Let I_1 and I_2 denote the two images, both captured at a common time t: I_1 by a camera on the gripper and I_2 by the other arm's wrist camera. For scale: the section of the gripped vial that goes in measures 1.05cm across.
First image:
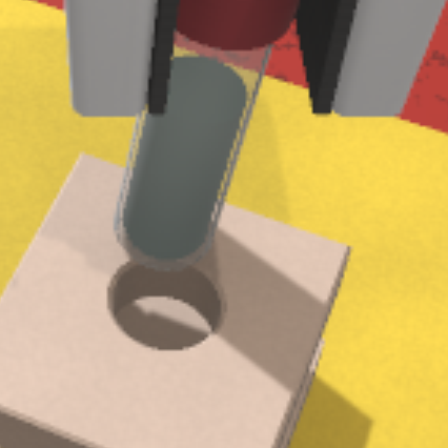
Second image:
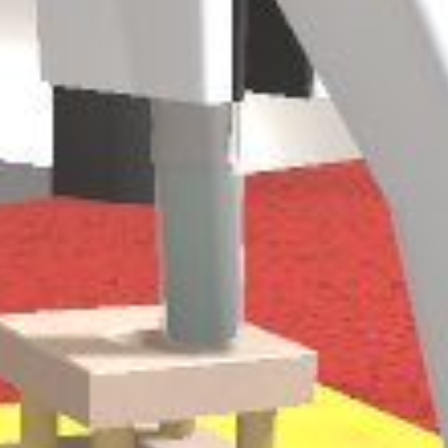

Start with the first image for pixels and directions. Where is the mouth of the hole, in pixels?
(166,300)

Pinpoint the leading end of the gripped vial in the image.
(161,233)

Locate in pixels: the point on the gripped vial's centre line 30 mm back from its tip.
(214,34)

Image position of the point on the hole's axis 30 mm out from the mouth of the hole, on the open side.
(195,102)

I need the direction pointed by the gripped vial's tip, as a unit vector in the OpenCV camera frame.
[-0.08, 0.69, 0.72]

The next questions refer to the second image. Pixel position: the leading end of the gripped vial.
(203,341)

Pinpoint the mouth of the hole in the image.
(153,335)

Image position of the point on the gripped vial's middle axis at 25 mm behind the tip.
(197,147)

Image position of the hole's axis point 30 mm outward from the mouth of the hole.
(156,102)

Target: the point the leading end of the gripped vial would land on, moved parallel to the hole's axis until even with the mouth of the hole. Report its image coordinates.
(203,345)

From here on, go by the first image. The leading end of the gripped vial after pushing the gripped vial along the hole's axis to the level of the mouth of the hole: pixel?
(161,236)

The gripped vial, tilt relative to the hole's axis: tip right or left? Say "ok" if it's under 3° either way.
left

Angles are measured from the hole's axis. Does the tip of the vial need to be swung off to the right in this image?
Yes.

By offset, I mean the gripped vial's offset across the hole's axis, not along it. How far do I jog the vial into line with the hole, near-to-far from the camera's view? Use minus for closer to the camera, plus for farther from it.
-8.0 mm

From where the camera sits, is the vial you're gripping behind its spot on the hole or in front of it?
Behind

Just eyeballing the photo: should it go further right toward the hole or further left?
It should go further right.

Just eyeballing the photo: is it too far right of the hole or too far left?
It's too far left.

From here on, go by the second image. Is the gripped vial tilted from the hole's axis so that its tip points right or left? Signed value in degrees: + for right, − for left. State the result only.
3
